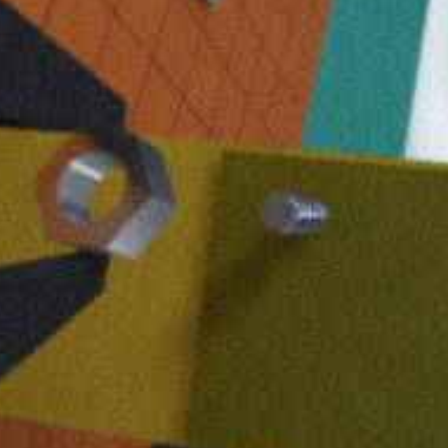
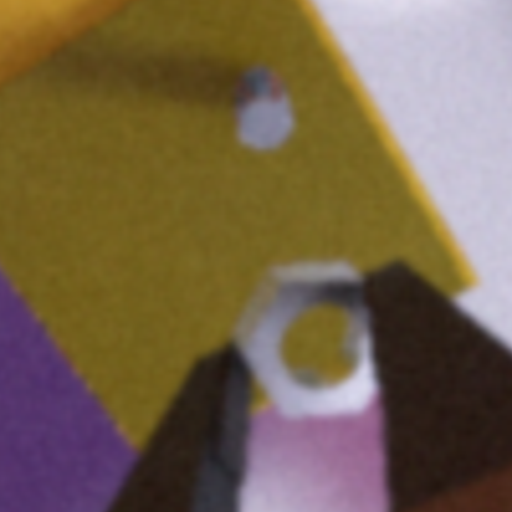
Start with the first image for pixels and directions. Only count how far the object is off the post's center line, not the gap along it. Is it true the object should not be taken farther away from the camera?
No
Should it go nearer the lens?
No
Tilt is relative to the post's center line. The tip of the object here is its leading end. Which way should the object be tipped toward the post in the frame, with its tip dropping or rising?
rising
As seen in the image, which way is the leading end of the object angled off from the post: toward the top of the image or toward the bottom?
bottom
